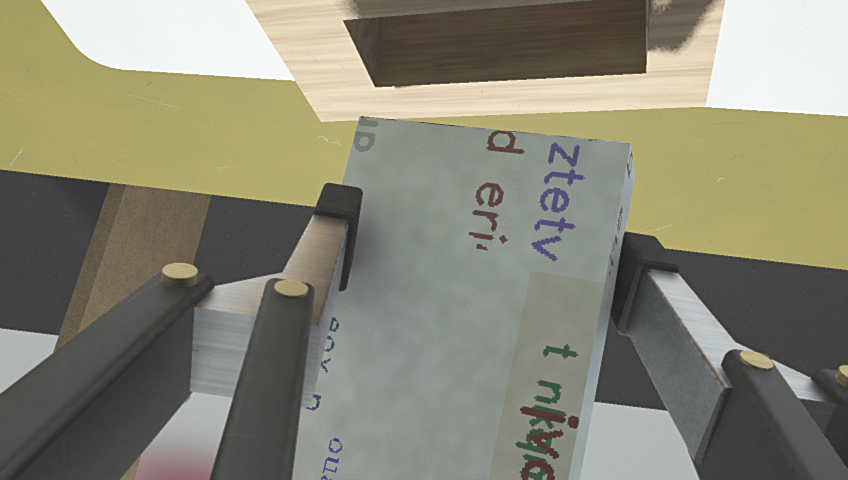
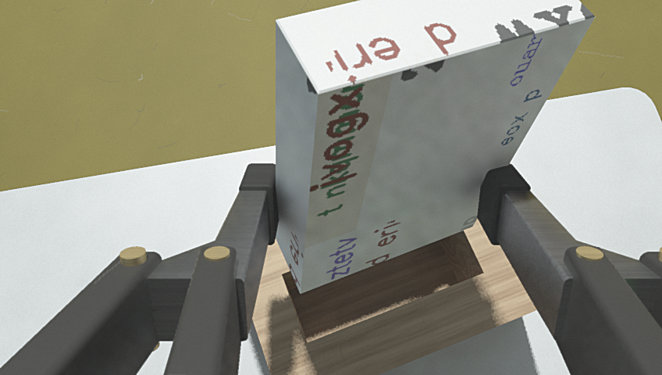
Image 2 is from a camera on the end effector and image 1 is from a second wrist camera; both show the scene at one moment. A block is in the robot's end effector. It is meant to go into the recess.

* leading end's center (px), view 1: (496, 144)
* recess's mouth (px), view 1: (496, 47)
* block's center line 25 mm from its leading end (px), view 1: (471, 257)
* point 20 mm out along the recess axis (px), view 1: (488, 126)
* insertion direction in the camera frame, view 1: [0.12, -0.90, 0.41]
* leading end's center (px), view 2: (376, 233)
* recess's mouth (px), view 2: (382, 273)
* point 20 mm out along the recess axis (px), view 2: (388, 260)
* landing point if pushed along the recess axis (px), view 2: (372, 247)
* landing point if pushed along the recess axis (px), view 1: (502, 74)
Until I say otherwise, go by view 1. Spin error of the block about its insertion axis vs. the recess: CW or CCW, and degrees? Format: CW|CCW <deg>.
CCW 3
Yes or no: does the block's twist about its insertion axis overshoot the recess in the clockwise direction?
No
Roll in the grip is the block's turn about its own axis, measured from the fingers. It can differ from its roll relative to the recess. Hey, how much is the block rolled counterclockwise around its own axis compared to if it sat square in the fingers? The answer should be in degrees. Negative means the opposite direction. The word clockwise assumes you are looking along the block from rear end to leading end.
24
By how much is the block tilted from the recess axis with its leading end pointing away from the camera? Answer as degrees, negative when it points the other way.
-14
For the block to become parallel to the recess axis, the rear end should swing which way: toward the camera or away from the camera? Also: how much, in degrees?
toward, 14°
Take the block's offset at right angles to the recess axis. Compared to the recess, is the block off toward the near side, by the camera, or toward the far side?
Toward the far side, 9 mm.
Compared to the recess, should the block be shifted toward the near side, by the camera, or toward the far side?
Toward the near side, 9 mm.
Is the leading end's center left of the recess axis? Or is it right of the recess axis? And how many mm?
right, 2 mm
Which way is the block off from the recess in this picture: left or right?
right
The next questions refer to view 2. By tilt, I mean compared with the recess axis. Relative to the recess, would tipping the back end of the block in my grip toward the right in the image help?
No
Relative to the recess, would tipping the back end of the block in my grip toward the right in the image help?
No
